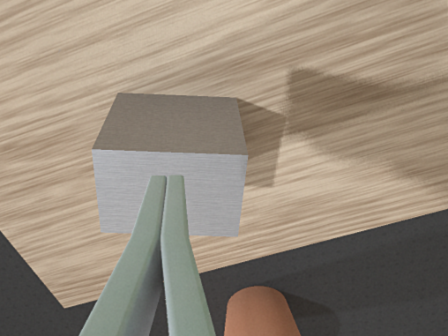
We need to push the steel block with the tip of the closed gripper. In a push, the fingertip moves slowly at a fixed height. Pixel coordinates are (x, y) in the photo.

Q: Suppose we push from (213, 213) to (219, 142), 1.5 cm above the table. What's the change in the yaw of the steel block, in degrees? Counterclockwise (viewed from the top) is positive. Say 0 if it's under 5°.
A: 35
